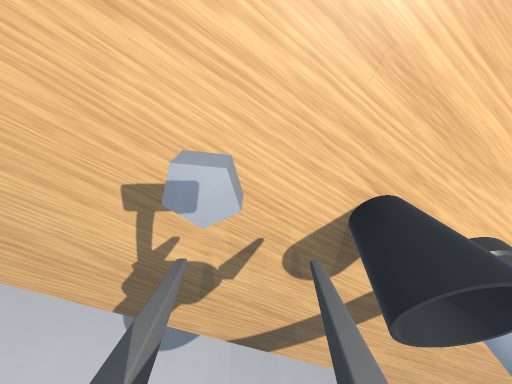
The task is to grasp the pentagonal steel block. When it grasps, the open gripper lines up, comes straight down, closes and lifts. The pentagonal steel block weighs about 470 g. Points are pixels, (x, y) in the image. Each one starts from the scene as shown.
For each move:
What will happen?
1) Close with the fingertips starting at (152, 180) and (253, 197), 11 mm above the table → It's held firmly, and lifts cleanly.
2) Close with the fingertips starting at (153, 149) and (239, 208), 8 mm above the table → It's held firmly, and lifts cleanly.
